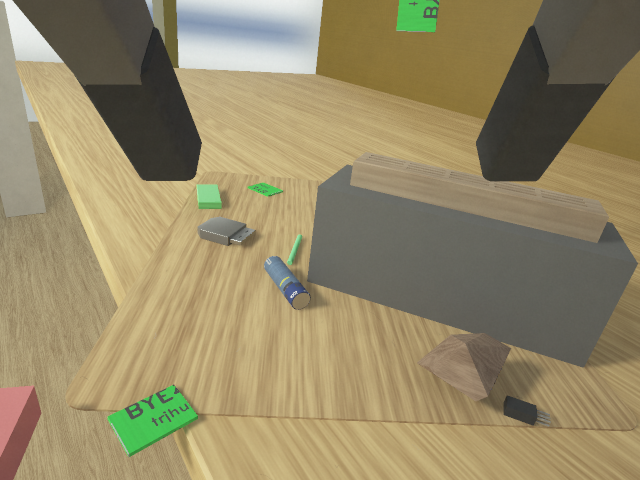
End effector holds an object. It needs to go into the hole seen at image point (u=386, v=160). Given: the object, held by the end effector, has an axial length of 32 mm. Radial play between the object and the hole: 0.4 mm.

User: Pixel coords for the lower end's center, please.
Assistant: (415, 31)

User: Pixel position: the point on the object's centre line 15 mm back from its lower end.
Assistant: (418, 4)

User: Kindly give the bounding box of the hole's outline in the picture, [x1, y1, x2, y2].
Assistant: [368, 156, 404, 165]

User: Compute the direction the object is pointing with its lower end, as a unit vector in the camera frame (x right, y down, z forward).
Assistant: [-0.03, 0.90, 0.43]

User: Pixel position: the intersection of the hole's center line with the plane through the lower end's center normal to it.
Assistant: (410, 30)

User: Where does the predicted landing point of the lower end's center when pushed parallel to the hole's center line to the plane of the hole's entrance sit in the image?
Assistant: (391, 156)

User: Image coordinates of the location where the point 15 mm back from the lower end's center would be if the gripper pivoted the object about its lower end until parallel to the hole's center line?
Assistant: (420, 4)

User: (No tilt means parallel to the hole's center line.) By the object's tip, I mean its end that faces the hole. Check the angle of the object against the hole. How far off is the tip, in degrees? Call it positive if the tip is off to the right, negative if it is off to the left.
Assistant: +5°

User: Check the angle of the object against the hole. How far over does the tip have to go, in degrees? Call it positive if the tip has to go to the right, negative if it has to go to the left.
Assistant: -5°

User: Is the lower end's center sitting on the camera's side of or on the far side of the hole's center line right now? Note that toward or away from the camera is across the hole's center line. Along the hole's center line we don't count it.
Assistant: Far side
